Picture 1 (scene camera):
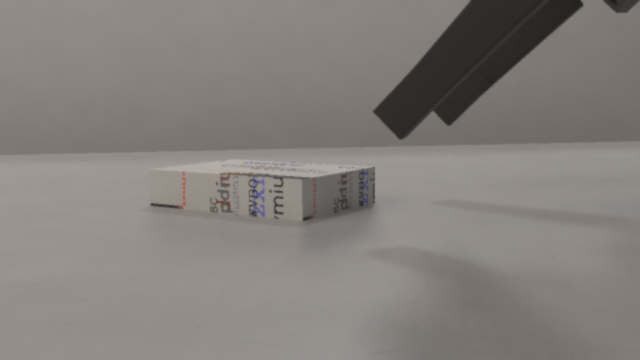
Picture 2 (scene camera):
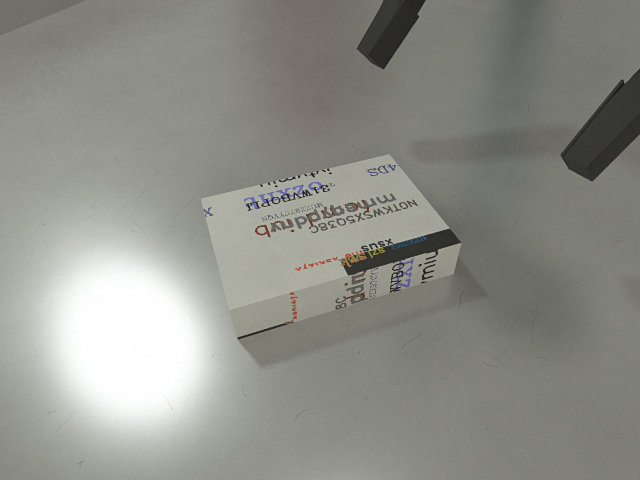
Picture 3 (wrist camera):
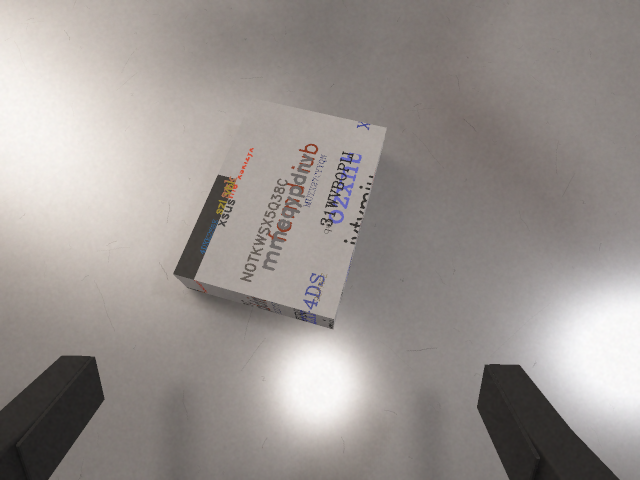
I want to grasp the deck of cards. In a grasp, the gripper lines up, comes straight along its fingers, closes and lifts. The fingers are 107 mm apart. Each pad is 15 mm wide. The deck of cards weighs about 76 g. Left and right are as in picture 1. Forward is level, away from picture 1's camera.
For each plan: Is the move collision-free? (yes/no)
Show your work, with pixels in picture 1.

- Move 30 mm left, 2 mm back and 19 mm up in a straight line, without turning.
Path of the gripper's tip: (418, 119) to (351, 78)
Height above the table: 41 mm to 59 mm
Nothing is in the way.
Answer: yes
